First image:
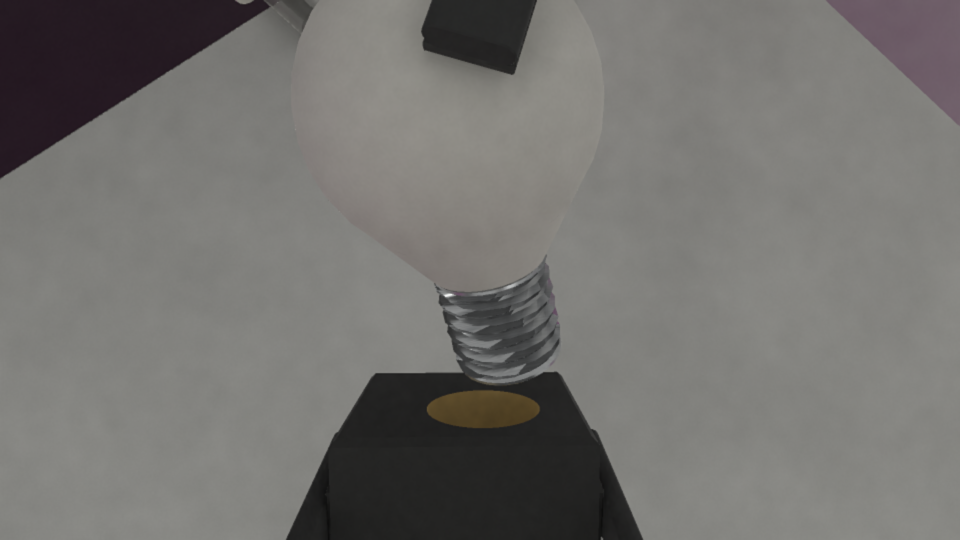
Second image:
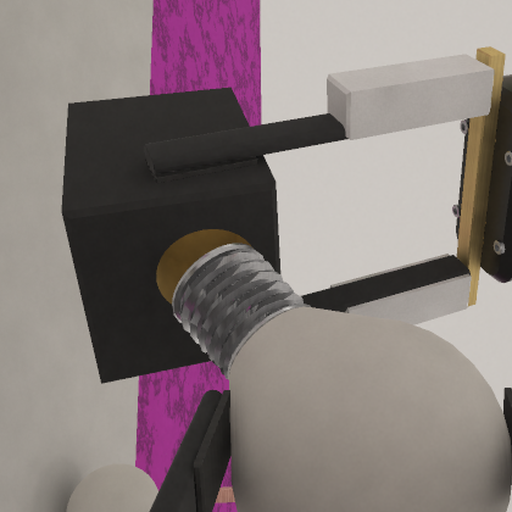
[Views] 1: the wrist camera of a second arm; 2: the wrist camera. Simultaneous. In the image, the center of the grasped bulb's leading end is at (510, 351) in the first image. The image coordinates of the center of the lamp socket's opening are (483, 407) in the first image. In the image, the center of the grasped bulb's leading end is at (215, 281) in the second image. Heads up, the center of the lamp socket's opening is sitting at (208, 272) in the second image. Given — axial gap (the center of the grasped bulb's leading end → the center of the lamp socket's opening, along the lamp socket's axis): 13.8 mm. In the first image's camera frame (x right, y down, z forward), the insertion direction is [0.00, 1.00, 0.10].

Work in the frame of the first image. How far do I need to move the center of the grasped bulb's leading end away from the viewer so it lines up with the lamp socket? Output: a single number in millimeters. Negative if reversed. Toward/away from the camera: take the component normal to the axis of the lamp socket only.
0.1
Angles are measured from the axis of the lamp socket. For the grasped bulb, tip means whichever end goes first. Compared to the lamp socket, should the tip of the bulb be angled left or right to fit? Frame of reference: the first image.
Left.
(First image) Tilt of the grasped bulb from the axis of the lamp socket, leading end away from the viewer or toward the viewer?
away
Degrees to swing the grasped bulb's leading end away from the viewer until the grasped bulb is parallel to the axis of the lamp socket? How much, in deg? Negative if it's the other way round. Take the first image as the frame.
-24
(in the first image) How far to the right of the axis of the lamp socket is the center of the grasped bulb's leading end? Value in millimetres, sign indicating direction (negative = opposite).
6.5
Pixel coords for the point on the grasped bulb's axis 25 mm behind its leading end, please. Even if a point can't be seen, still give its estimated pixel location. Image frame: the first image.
(488, 262)
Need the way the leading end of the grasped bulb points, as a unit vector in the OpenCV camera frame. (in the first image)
[0.22, 0.85, 0.48]
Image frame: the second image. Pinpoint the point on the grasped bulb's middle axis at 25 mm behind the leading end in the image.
(274, 347)
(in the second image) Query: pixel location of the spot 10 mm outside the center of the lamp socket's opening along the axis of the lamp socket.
(213, 294)
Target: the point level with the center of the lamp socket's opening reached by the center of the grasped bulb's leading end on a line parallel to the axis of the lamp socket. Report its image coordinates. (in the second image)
(207, 252)
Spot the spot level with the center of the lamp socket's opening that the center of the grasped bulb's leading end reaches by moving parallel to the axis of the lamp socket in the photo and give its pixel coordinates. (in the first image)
(510, 407)
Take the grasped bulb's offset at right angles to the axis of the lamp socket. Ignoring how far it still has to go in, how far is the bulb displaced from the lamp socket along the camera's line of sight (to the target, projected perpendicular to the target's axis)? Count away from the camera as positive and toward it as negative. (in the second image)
-6.4 mm
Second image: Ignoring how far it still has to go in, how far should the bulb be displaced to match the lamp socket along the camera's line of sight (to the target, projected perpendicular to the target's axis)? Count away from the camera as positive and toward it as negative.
+6.4 mm
